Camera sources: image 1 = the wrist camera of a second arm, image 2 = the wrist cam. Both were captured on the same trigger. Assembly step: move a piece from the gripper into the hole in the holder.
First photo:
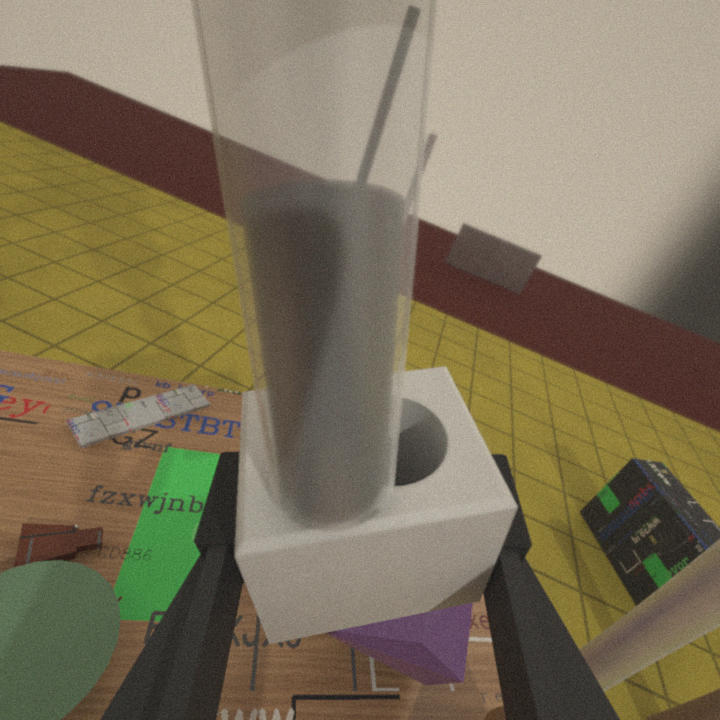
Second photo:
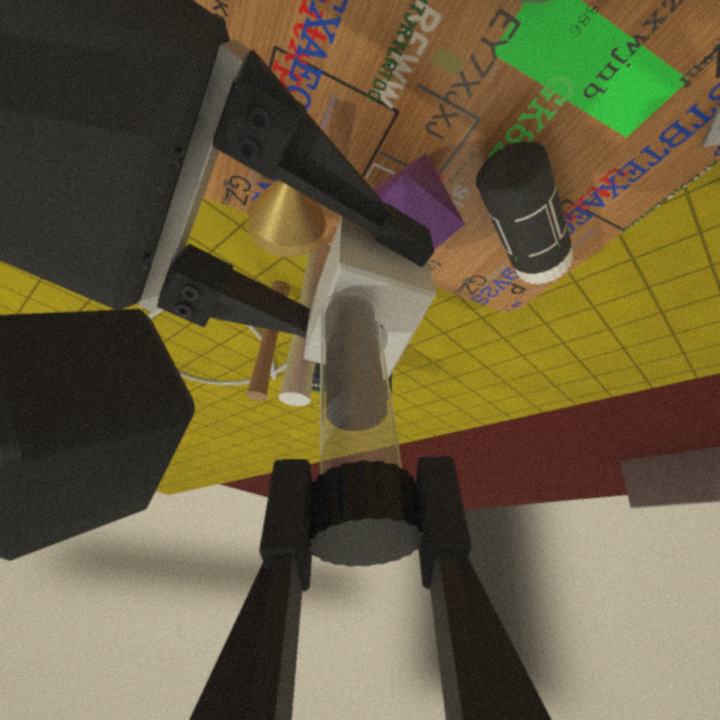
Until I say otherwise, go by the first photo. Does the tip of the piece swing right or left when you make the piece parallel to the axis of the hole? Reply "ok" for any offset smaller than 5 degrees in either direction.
ok
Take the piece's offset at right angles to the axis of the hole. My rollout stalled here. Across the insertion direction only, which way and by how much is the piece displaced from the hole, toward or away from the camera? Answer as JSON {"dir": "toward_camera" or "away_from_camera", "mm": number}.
{"dir": "toward_camera", "mm": 8}
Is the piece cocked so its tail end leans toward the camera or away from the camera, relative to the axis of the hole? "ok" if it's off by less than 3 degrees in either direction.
Away
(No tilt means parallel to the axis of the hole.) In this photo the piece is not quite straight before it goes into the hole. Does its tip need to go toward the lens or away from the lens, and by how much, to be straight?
Away from the lens, 4°
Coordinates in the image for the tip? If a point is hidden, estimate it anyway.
(333, 479)
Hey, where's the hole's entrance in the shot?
(389, 436)
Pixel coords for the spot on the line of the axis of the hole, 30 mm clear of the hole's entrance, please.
(398, 259)
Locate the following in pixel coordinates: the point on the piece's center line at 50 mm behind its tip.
(317, 29)
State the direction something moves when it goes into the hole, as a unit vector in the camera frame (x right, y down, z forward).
[0.01, 0.77, 0.63]
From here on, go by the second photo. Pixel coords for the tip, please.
(349, 311)
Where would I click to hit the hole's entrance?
(359, 339)
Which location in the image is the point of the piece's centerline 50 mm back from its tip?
(360, 457)
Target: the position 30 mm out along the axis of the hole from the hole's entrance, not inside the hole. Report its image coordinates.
(360, 411)
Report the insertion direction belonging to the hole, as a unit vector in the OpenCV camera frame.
[-0.01, -0.66, 0.75]
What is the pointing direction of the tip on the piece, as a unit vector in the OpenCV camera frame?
[-0.07, -0.70, 0.71]
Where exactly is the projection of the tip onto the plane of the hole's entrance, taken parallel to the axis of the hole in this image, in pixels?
(349, 310)
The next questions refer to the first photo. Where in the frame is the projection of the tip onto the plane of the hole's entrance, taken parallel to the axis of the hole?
(333, 482)
